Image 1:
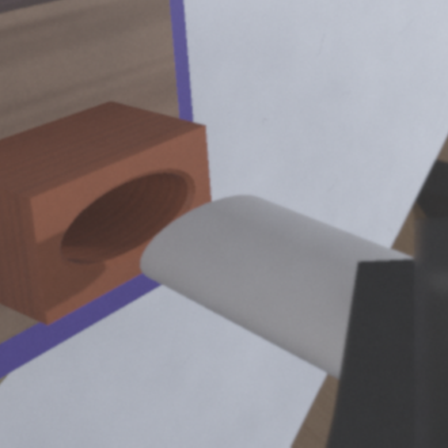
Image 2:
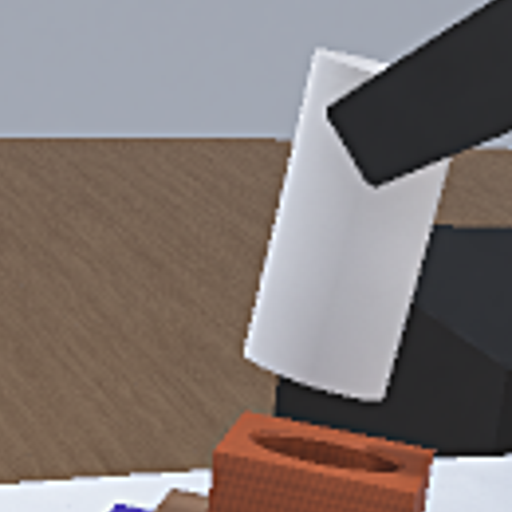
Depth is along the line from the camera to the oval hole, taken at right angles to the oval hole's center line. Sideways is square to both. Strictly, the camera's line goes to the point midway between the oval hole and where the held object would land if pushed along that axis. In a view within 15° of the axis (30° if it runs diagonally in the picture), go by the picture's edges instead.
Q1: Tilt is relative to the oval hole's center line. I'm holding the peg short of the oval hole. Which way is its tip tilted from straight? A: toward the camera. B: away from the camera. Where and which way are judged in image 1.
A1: B
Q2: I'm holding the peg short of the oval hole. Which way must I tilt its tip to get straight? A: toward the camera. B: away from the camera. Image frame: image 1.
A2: A
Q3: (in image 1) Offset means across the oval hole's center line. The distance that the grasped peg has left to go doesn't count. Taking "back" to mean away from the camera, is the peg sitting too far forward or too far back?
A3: too far back
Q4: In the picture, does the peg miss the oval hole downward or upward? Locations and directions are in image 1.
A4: It misses upward in the picture.
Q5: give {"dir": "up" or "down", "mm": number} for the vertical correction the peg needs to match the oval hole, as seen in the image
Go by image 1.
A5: {"dir": "down", "mm": 1}
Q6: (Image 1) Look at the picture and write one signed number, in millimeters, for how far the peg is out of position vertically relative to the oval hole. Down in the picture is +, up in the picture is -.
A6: -1 mm
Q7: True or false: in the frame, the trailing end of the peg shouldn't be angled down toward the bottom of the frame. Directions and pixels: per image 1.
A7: True
